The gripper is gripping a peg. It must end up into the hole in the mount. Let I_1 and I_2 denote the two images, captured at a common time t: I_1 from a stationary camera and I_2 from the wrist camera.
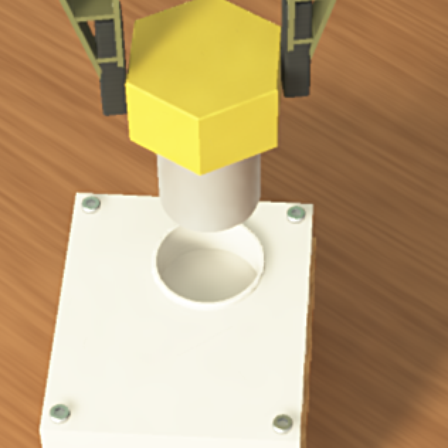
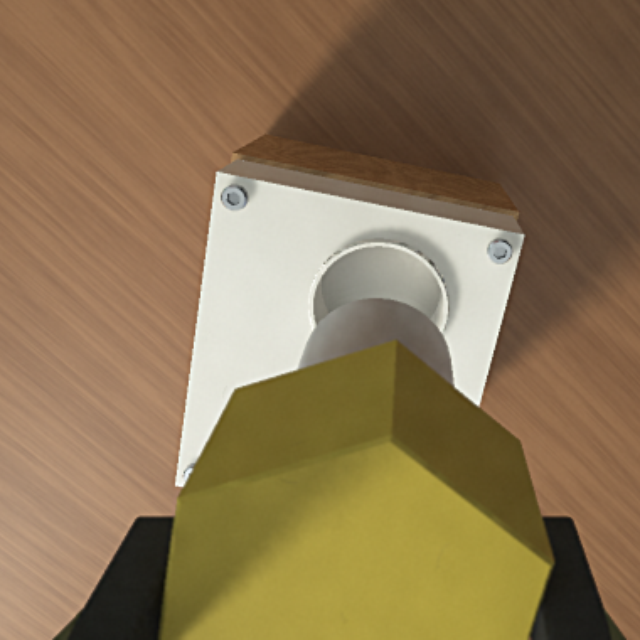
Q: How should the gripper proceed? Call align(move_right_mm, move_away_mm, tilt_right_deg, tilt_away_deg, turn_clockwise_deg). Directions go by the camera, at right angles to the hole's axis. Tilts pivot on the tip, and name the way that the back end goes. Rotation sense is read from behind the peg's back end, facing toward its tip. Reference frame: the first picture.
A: align(-1.2, -0.6, 0, 0, 0)
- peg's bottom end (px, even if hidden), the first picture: (210,196)
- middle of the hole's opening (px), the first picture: (208,259)
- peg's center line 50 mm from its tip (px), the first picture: (206,92)
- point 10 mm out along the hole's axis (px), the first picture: (207,241)
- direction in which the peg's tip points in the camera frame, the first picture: [-0.03, 0.64, 0.77]
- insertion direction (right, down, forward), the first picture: [-0.03, 0.64, 0.77]
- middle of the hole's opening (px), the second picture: (378,308)
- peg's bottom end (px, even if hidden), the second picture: (377,363)
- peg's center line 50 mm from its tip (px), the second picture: (359,523)
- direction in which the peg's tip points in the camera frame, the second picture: [-0.01, -0.27, 0.96]
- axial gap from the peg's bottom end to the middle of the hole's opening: 32.5 mm
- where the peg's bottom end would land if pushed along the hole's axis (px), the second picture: (383,307)
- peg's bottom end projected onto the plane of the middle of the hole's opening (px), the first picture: (212,258)

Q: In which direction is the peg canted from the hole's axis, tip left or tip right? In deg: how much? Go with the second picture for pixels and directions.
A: right, 0.1 deg
